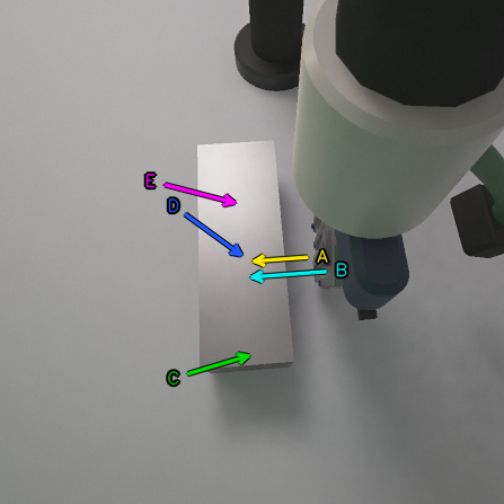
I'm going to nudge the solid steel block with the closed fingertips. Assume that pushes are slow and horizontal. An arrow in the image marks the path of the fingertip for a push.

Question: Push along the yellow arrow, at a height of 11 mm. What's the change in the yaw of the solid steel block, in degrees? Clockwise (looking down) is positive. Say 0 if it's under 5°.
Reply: 0
